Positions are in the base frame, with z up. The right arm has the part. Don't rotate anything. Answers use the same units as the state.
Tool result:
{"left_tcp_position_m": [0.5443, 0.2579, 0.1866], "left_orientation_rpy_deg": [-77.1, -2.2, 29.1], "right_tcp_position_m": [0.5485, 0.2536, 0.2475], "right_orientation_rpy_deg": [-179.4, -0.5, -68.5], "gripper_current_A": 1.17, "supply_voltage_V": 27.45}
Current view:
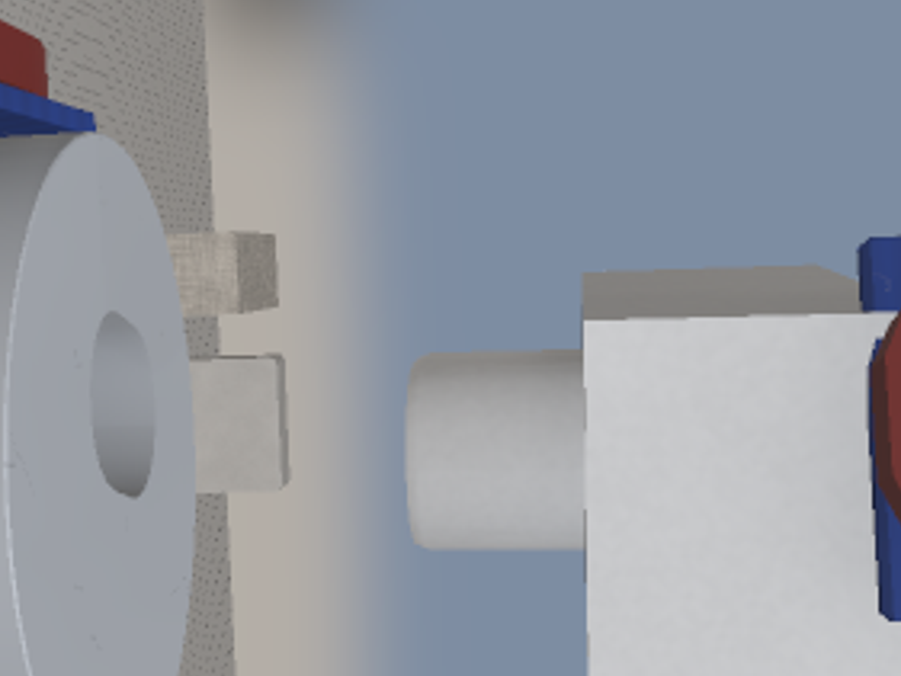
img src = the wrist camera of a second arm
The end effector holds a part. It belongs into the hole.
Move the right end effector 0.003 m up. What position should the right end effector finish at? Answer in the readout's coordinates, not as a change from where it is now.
[0.5485, 0.2536, 0.2505]
